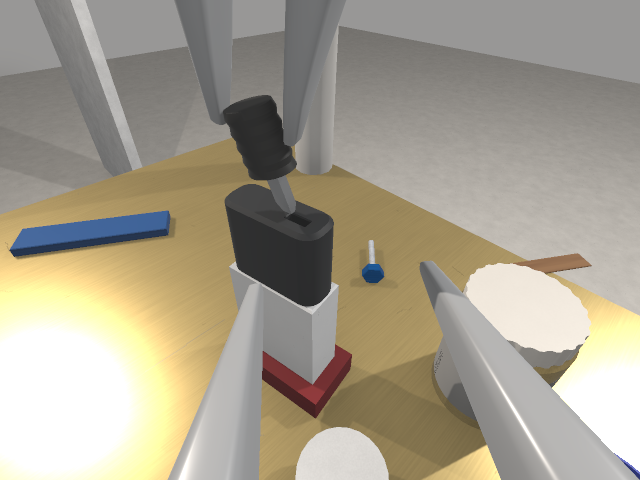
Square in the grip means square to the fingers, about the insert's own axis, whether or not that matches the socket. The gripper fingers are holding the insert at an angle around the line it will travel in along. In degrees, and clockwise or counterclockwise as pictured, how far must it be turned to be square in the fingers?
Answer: 28 degrees, counterclockwise
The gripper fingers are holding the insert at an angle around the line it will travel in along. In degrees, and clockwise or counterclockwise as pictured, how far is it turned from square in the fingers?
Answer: 28 degrees, clockwise
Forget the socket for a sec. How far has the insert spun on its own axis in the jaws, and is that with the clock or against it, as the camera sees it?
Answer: 28 degrees with the clock
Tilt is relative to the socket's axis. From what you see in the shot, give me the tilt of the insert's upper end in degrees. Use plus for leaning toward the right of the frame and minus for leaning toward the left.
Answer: -16°
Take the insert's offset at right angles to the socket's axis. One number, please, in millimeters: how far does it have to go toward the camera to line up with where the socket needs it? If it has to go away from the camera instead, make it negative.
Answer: +3 mm
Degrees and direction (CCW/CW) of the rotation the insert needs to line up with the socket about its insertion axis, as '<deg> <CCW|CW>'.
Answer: 14 CCW
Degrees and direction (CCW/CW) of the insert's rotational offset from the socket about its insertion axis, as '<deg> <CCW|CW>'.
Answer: 14 CW
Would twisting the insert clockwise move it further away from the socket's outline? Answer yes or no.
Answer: Yes
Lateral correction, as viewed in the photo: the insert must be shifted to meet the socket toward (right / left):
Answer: Right
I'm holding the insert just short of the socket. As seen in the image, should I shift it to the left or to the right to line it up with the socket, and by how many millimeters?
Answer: To the right, 3 mm
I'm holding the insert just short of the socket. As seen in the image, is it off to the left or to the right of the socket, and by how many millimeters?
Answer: To the left, 3 mm
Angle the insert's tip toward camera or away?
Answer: away
